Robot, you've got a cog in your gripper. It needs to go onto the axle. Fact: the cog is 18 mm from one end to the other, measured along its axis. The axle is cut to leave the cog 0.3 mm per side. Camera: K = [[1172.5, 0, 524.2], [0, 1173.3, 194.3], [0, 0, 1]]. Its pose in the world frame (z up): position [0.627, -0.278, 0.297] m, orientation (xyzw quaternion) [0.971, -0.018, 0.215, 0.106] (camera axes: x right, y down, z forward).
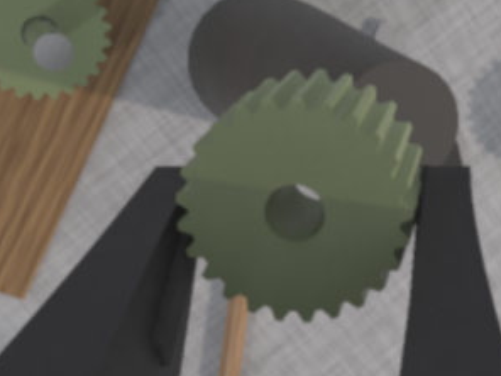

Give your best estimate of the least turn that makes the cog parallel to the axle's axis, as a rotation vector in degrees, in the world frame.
[-5, 25, 0]

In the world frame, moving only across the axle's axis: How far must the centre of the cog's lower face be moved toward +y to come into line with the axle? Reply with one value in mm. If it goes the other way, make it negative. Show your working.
Move to the right ≈ -28.9 mm, along [1.00, 0.01, 0.00]
Move toward the bottom of the picture ≈ -11.2 mm, along [0.01, -1.00, 0.00]
y: -28.9 × 0.01 + -11.2 × -1.0 = 10.9 mm
Answer: 10.9

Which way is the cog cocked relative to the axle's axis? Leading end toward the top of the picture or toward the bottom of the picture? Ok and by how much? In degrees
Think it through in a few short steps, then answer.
Leading end at (319, 173)
10 mm back along its center line: (306, 194)
If it were straight, that would be at (339, 187)
The difference has a component of 5.5 px toward the bottom of the picture
At about 7.47 px/mm, that's 5.5 / 7.47 = 0.7 mm
Its back end leans asin(0.7 / 10) = 4° that way, so its leading end points toward the top of the picture
Answer: Up, 4 degrees

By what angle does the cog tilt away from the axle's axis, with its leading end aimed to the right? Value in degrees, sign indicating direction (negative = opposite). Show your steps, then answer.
Leading end at (319, 173)
10 mm back along its center line: (306, 194)
If it were straight, that would be at (339, 187)
The difference has a component of 31.5 px to the left
At about 7.5 px/mm, that's 31.5 / 7.5 = 4.2 mm
Its back end leans asin(4.2 / 10) = 25° that way, so its leading end points to the right
Answer: 25

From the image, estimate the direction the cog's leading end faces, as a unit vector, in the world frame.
[0.42, 0.08, -0.90]

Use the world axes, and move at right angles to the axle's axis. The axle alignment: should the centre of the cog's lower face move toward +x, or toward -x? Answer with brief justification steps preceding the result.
Move to the right ≈ -28.9 mm, along [1.00, 0.01, 0.00]
Move toward the bottom of the picture ≈ -11.2 mm, along [0.01, -1.00, 0.00]
x: -28.9 × 1.0 + -11.2 × 0.01 = -29.0 mm
Answer: -x

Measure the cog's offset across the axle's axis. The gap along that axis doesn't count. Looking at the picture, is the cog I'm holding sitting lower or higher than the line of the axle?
lower
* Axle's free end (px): (53, 52)
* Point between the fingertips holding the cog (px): (316, 175)
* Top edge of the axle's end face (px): (52, 33)
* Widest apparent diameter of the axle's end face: 41 px
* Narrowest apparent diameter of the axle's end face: 37 px
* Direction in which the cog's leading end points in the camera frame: [0.00, -0.29, 0.96]
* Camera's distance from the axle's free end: 23.2 cm

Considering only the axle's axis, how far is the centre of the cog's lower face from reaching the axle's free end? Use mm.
Hard to tell when looking along the axis: probably 55 to 79 mm. A look from the side would settle it.
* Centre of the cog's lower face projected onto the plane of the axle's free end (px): (217, 103)
